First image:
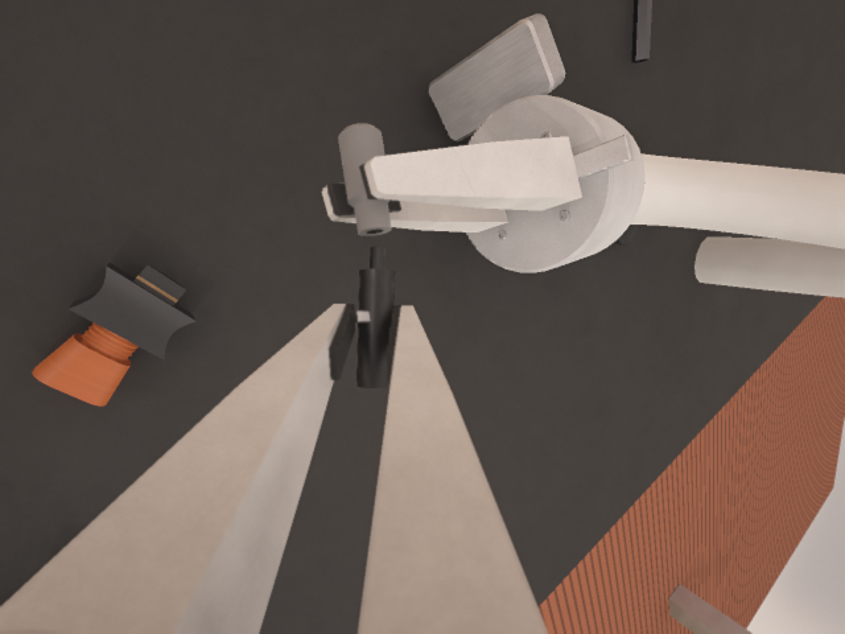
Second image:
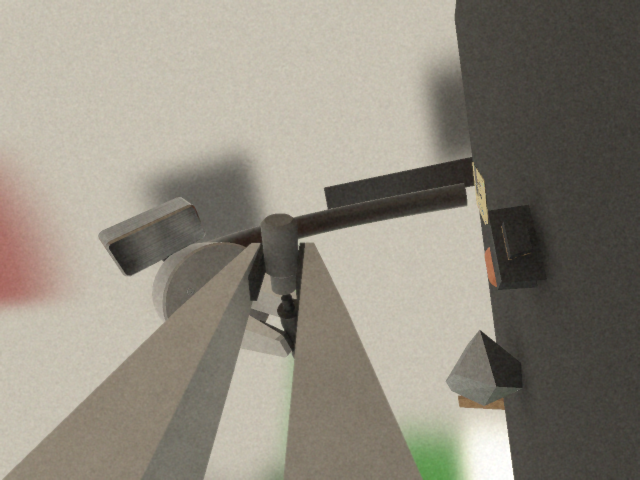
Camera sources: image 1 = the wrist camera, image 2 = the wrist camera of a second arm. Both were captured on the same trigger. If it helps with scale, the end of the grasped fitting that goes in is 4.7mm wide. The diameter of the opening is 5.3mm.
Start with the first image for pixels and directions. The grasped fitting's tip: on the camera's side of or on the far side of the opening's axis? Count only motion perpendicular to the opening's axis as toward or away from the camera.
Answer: far side

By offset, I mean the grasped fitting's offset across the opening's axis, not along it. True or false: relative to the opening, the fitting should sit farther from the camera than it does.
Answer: False

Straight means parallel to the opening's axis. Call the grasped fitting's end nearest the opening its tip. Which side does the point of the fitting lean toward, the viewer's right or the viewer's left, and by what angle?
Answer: The viewer's right, 10°

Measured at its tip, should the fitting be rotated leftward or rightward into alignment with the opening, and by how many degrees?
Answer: Leftward, 10°

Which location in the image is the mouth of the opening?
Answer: x=374, y=231

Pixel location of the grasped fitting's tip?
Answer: x=377, y=247

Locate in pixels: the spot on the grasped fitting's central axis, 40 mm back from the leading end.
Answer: x=374, y=377

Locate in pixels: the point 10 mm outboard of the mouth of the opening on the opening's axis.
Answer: x=379, y=263

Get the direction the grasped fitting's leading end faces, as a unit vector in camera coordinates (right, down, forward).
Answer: [0.03, -1.00, 0.02]

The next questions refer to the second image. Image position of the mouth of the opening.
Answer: x=284, y=286

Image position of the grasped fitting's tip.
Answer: x=286, y=297

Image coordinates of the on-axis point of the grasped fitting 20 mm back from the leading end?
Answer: x=295, y=326

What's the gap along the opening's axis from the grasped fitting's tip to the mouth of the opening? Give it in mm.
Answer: 4.9 mm

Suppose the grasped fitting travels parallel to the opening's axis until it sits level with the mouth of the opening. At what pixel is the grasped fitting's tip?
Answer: x=285, y=288

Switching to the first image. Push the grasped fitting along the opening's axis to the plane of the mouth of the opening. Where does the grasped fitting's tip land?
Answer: x=375, y=232
